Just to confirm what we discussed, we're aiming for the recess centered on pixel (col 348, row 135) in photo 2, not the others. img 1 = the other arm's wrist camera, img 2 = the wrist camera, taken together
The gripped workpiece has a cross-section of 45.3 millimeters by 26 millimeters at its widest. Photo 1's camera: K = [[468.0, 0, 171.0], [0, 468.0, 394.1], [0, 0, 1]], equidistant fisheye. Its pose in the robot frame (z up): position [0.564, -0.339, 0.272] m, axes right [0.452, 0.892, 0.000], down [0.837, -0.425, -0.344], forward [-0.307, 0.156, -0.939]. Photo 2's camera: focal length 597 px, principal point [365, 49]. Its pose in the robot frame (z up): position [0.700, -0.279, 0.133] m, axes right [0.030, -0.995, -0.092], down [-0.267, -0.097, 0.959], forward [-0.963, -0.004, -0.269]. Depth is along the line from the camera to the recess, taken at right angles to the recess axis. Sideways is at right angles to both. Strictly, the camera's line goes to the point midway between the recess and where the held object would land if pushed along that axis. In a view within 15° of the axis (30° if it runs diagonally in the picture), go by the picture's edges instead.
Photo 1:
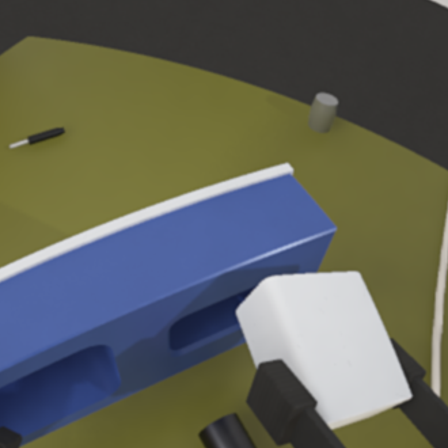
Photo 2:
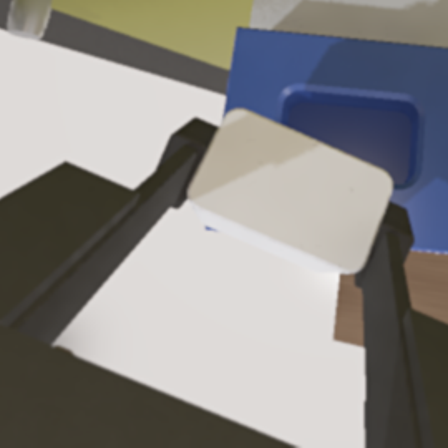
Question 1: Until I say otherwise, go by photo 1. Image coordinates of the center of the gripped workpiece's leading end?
[299, 290]

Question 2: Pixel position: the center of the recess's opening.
[226, 318]

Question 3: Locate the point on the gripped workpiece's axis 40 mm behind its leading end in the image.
[340, 394]

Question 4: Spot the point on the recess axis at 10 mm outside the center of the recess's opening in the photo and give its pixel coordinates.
[238, 338]

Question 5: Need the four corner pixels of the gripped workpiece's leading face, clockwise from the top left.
[266, 276], [361, 271], [324, 302], [233, 312]

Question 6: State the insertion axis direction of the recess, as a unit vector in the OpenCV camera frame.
[-0.45, -0.84, 0.31]

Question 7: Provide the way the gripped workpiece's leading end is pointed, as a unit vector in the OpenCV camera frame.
[-0.29, -0.93, 0.23]

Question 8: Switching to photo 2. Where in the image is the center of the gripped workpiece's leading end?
[278, 208]

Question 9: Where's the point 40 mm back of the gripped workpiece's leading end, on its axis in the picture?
[290, 193]

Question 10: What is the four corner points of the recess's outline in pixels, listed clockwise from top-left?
[284, 87], [421, 100], [415, 185], [273, 171]

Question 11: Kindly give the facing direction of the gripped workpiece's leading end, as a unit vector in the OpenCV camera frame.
[-0.21, 0.34, 0.92]

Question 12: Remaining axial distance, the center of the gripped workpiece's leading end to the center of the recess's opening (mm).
13.4 mm

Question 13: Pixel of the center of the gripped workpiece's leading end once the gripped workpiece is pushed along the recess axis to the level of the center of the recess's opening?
[282, 209]

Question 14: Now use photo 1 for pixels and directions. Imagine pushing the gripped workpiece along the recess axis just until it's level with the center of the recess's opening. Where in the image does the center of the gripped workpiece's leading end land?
[279, 263]

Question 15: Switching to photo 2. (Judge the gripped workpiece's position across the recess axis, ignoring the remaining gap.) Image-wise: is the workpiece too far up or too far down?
Too far down

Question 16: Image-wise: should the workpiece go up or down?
Up

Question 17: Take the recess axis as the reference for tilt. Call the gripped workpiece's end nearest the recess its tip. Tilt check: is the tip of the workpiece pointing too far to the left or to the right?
left

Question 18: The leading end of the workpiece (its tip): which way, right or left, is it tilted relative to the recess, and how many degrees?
Left, 10°

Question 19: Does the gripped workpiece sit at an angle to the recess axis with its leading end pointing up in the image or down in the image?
Down

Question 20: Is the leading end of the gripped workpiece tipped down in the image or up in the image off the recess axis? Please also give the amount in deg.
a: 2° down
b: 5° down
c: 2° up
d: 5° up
b

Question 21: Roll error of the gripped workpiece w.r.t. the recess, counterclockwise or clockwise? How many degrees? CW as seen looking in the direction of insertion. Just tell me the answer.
Clockwise, 17°
